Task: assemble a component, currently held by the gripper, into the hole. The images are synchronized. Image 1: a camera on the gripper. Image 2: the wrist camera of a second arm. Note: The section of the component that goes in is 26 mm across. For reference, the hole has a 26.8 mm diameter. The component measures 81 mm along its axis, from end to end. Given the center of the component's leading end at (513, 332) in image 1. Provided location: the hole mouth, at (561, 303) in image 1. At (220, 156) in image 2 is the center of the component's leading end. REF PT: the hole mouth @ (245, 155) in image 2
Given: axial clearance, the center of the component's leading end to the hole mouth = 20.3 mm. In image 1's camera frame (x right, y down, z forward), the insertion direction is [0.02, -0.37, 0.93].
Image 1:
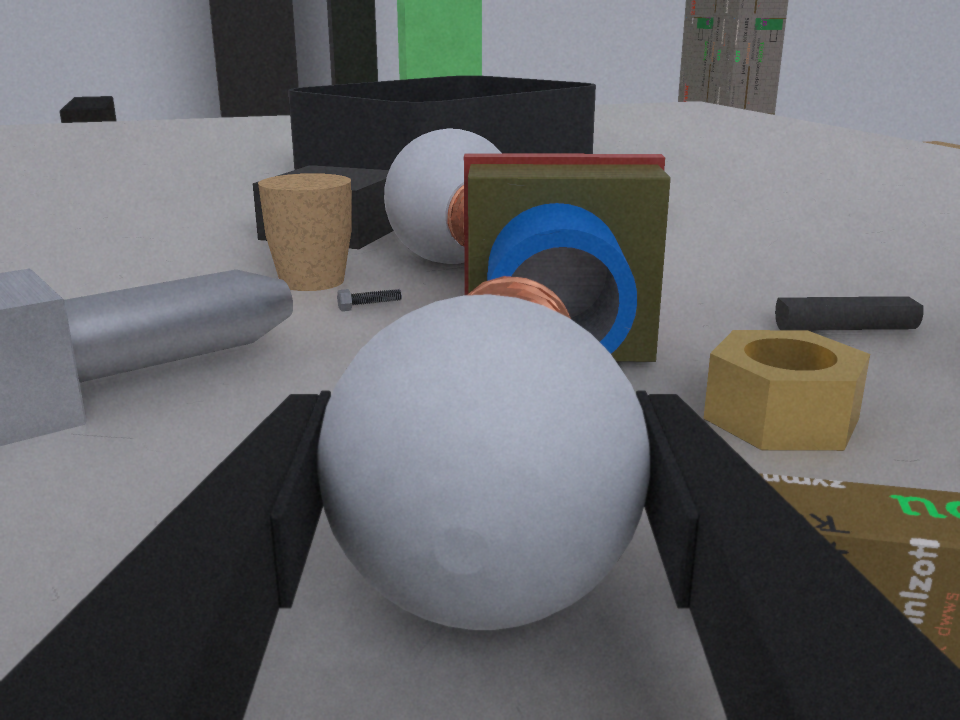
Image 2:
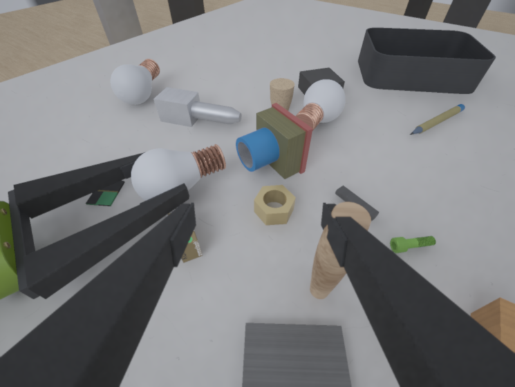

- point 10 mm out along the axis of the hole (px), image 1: (564, 317)
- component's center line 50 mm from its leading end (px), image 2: (169, 174)
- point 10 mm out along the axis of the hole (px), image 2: (236, 159)
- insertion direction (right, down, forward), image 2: [0.83, -0.42, 0.37]
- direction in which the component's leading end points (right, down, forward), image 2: [0.88, -0.36, 0.32]
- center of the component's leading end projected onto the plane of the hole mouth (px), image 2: (238, 148)
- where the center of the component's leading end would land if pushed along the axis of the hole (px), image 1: (512, 302)
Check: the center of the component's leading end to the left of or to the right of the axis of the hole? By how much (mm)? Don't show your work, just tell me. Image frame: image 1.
left, 11.2 mm
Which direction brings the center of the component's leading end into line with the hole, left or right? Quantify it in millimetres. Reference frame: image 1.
right, 11.2 mm
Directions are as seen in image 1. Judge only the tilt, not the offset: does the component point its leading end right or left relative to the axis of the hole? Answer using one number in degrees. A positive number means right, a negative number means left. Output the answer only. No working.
5.3
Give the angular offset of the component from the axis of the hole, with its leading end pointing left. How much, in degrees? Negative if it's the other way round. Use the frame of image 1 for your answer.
-5.3
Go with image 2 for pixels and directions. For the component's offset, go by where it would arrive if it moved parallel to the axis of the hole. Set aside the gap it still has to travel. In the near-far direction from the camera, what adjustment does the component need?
Move it nearer the camera.
